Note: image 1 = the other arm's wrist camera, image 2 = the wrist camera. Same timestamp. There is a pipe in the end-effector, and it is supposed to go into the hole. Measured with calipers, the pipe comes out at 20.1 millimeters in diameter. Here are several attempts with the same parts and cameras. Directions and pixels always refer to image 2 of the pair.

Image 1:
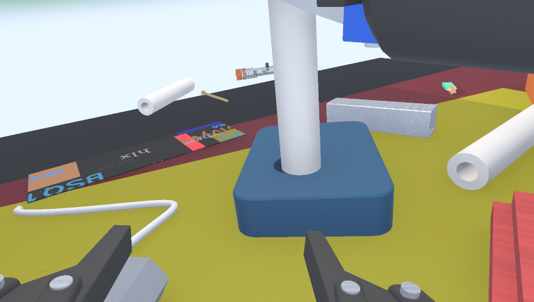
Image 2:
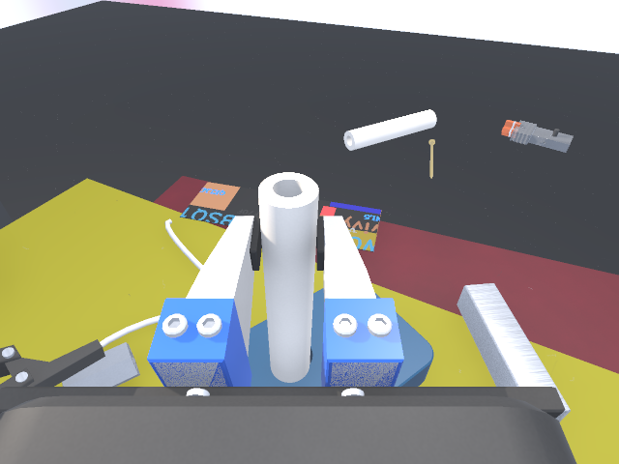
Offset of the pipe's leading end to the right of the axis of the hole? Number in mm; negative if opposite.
-1
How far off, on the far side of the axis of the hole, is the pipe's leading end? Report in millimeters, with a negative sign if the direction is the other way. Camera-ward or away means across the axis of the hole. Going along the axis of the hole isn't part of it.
-5
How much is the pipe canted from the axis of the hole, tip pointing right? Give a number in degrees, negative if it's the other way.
-1
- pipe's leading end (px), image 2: x=290, y=364
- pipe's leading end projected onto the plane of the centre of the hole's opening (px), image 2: x=290, y=364

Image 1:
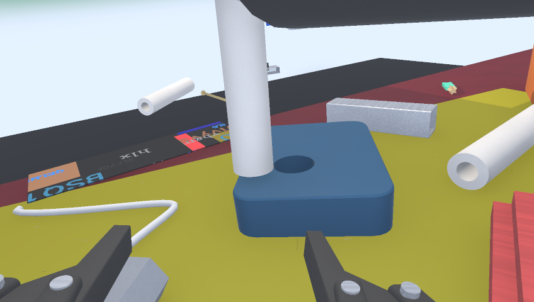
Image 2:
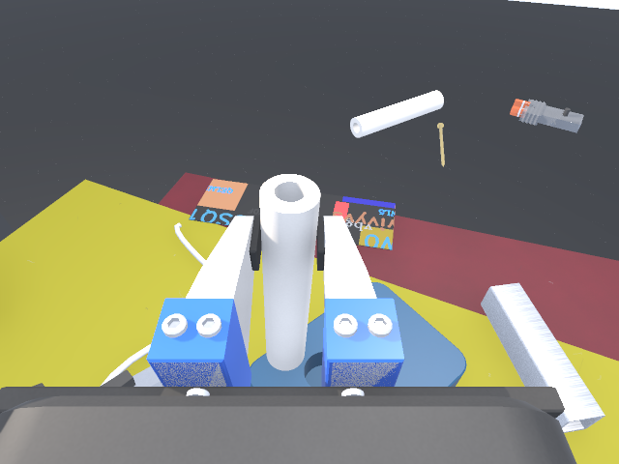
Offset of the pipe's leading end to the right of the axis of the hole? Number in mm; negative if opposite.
-20
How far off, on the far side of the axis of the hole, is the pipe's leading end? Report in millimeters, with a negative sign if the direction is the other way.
9
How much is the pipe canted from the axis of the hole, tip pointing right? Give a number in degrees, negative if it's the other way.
-3
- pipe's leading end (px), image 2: x=285, y=352
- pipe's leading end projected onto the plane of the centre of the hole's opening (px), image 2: x=285, y=355

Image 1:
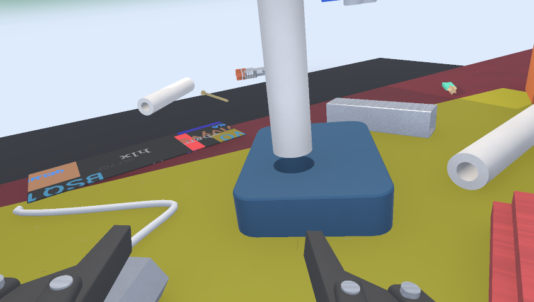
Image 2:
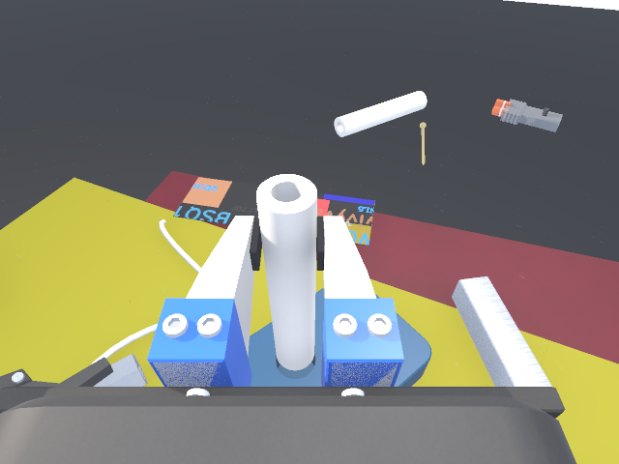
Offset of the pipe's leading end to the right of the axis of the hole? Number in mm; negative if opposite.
0
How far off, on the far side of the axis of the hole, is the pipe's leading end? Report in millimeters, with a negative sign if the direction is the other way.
0
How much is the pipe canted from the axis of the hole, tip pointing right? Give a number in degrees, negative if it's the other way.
0
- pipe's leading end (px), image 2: x=295, y=352
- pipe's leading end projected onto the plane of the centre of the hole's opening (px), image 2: x=295, y=359

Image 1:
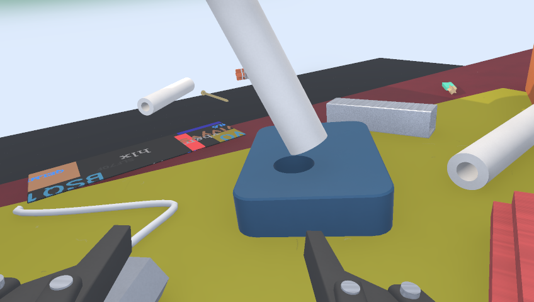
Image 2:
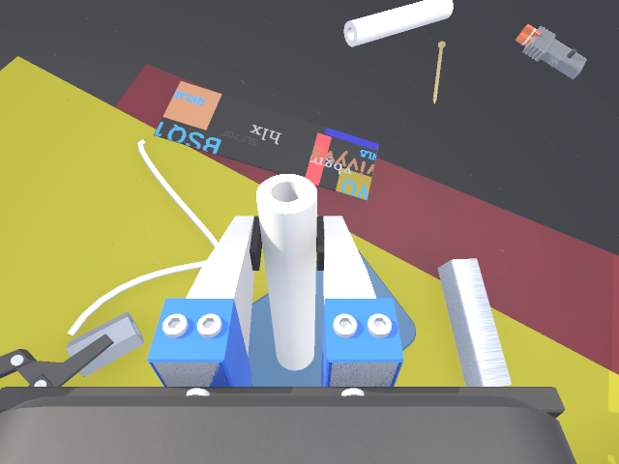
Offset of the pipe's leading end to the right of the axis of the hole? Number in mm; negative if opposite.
-1
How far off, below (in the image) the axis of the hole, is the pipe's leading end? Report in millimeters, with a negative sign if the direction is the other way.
11
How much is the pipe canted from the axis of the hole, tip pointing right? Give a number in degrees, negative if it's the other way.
9
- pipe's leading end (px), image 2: x=295, y=352
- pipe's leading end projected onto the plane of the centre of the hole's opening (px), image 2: x=291, y=354

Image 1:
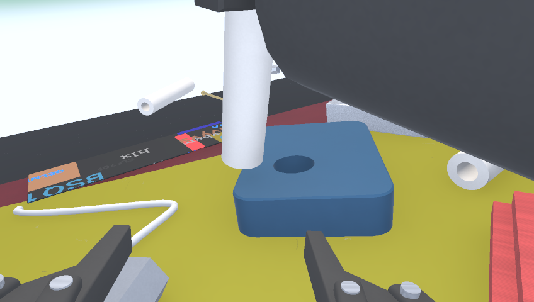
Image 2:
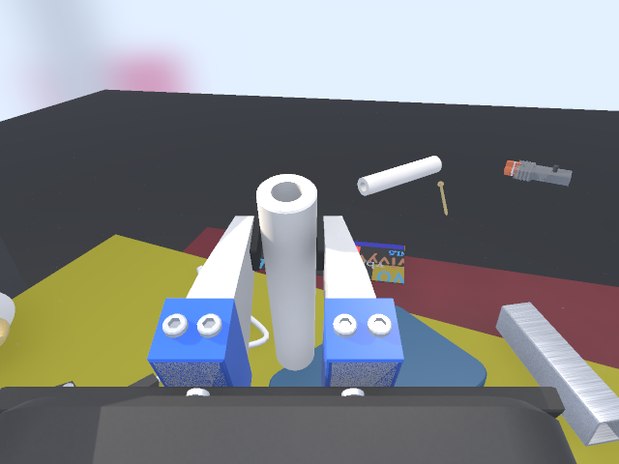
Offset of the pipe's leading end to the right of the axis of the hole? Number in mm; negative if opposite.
-26
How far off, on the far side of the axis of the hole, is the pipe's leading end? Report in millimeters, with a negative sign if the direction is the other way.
10
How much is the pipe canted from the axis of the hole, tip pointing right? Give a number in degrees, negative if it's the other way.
-2
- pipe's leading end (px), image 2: x=295, y=352
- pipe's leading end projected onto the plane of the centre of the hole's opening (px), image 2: x=296, y=366

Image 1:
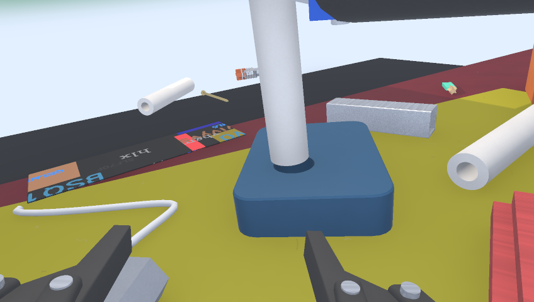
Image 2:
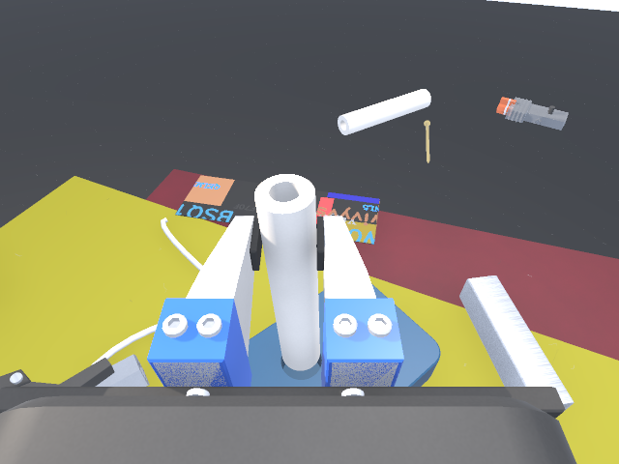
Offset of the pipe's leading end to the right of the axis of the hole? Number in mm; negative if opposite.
0
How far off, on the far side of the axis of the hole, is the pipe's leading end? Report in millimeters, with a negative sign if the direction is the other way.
2
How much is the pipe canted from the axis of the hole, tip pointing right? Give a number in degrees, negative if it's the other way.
2
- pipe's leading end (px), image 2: x=301, y=352
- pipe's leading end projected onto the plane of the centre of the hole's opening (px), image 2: x=301, y=355
